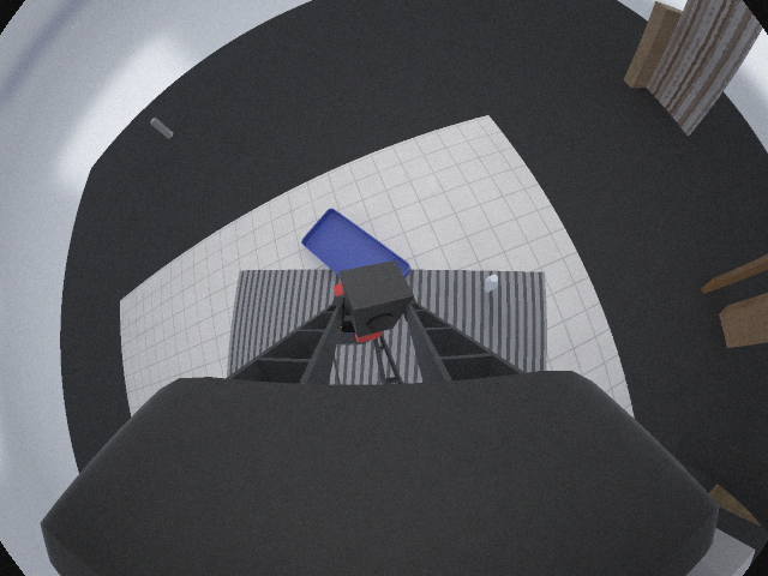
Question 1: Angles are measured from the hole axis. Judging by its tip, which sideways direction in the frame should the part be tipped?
Left
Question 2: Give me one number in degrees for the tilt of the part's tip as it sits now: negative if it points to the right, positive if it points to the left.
-4°
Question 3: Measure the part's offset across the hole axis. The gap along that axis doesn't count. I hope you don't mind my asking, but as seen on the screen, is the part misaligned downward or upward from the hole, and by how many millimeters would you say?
Downward, 10 mm
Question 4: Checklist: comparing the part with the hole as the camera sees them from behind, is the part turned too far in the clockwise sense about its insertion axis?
No
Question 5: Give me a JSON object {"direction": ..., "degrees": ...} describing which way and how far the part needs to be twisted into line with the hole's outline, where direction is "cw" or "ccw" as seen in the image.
{"direction": "cw", "degrees": 15}
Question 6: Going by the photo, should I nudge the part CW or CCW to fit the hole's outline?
Nudge it 15° CW.
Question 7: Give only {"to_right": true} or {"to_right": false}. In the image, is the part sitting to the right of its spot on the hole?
{"to_right": true}
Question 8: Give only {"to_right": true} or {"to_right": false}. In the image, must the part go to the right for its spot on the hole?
{"to_right": false}
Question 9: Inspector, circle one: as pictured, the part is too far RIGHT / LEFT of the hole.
Right
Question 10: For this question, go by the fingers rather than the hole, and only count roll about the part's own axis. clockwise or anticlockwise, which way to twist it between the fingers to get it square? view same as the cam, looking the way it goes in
clockwise
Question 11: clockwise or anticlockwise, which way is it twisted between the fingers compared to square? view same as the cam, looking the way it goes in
anticlockwise
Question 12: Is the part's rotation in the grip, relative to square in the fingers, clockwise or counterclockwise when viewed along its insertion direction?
Counterclockwise
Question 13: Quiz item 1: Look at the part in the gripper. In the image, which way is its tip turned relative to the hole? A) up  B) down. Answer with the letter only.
B
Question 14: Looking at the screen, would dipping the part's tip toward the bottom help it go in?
No
